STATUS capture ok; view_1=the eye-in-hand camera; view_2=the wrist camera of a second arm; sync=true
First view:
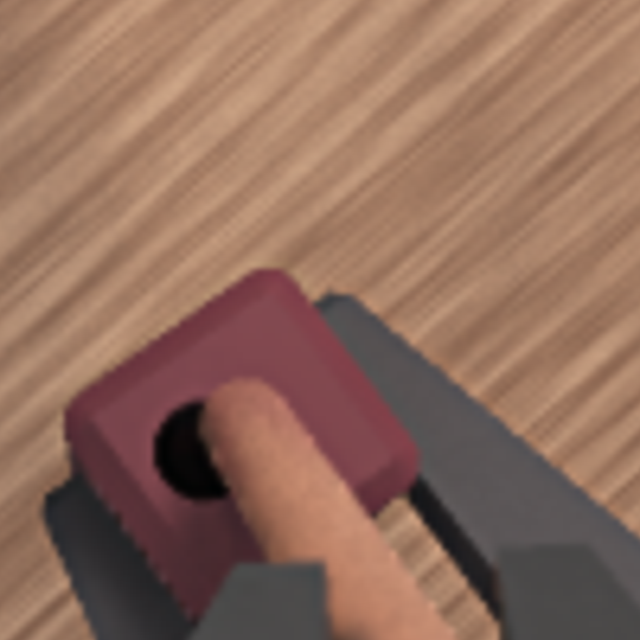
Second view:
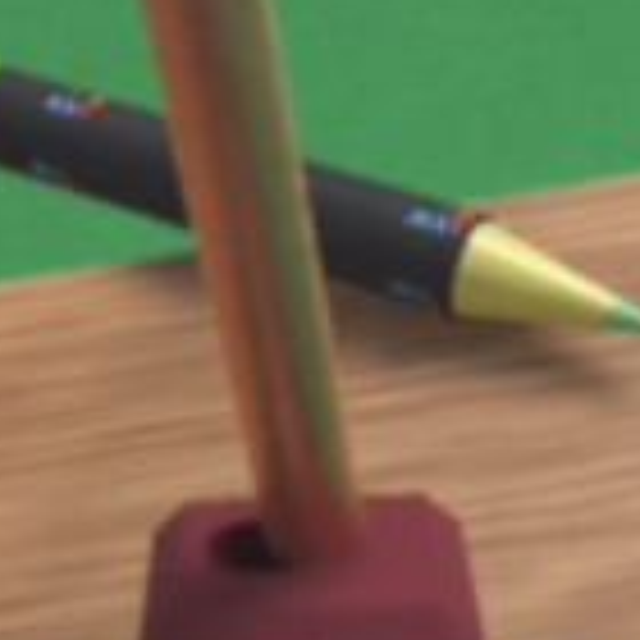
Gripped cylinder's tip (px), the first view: (244, 423)
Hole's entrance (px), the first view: (204, 450)
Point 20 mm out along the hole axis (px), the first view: (214, 415)
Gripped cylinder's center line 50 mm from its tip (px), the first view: (369, 621)
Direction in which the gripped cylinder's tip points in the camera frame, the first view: [-0.14, -0.13, 0.98]
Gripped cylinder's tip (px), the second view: (315, 527)
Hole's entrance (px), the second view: (262, 544)
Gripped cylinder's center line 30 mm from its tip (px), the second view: (229, 122)
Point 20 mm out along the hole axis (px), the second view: (246, 239)
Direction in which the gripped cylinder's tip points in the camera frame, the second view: [0.19, 0.75, 0.64]
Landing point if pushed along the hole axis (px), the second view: (316, 543)
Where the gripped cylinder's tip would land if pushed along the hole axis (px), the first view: (243, 425)
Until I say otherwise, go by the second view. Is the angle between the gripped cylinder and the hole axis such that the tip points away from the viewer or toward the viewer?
Away
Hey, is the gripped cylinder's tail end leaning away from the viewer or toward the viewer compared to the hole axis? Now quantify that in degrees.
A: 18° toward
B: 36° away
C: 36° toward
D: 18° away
A
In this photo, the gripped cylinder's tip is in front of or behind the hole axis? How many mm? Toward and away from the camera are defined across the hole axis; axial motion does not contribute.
0 mm
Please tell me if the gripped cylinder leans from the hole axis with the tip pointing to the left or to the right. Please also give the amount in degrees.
Right, 7°
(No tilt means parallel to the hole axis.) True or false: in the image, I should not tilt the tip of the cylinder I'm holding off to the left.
False
